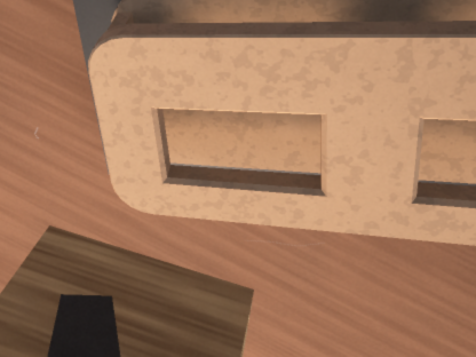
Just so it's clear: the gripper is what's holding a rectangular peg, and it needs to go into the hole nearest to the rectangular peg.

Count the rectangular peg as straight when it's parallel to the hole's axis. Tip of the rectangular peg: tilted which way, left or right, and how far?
6° to the right
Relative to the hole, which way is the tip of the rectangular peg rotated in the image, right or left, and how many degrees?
Right, 6 degrees
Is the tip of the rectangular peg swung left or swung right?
It's swung right.
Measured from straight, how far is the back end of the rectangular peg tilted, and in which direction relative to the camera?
8°, toward the camera
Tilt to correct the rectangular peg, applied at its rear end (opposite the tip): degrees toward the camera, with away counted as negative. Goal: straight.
-8°
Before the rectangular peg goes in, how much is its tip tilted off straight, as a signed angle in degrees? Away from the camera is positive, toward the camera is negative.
+8°
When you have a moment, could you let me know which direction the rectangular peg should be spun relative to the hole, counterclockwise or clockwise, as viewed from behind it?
Counterclockwise
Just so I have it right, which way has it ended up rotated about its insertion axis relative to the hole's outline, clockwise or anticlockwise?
Clockwise
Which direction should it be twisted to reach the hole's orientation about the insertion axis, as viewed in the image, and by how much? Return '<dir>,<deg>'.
counterclockwise,9
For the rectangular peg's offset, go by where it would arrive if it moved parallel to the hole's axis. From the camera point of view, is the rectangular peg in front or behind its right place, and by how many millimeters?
In front, 7.0 mm
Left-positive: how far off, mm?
9.2 mm
